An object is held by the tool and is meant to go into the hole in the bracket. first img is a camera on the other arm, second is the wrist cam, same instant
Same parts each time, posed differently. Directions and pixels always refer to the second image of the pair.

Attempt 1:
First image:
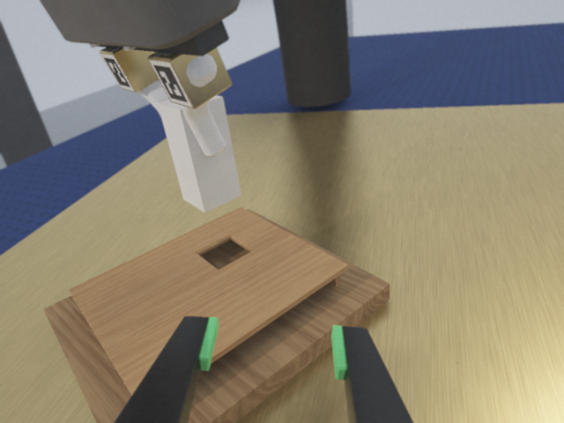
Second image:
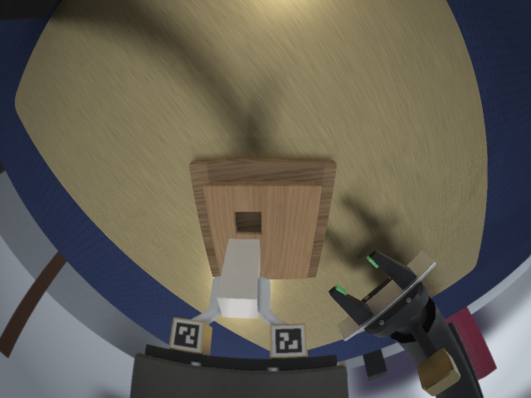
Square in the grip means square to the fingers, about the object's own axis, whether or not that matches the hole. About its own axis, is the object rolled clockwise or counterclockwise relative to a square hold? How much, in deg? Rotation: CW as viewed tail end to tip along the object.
0°
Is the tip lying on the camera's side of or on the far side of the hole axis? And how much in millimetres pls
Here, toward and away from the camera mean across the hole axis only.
0.0 mm
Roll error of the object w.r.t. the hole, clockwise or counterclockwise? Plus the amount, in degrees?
0°
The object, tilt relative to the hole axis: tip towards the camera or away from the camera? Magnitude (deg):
0°
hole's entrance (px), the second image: (248, 223)

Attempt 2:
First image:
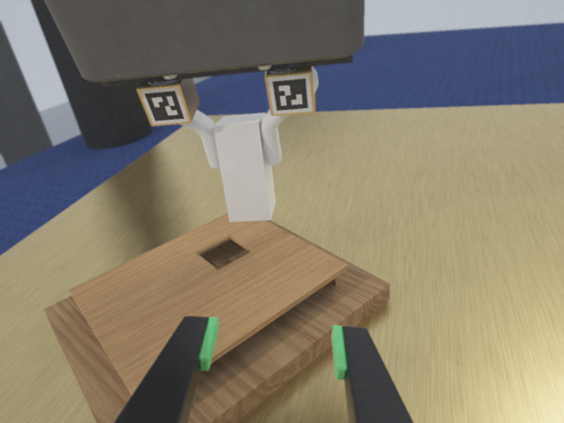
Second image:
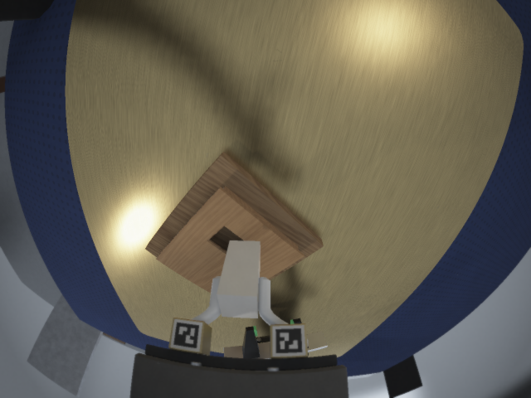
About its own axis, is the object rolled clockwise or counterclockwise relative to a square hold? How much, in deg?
clockwise, 1°
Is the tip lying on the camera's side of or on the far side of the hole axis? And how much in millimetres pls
camera's side, 9.7 mm
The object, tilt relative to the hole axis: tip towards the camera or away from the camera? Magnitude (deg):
away, 5°
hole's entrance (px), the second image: (226, 241)

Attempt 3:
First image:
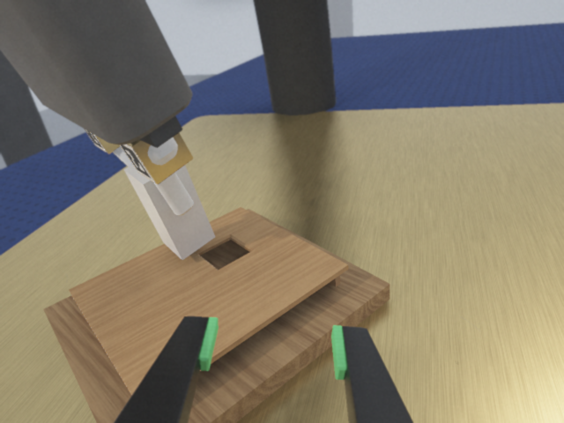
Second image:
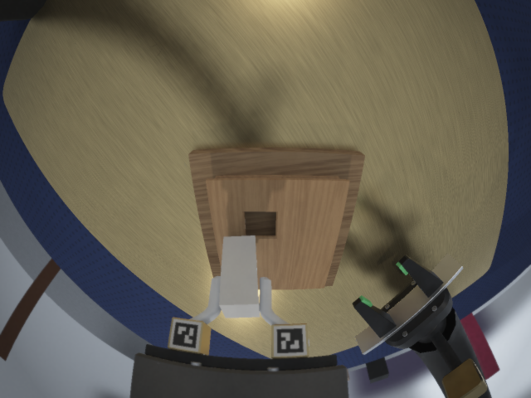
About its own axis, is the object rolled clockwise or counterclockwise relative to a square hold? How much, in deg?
0°
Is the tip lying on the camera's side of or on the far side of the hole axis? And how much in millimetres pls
far side, 12.6 mm
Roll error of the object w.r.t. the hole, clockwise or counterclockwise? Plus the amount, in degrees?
0°
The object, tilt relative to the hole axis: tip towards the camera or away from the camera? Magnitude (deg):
towards, 10°
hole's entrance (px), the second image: (260, 225)
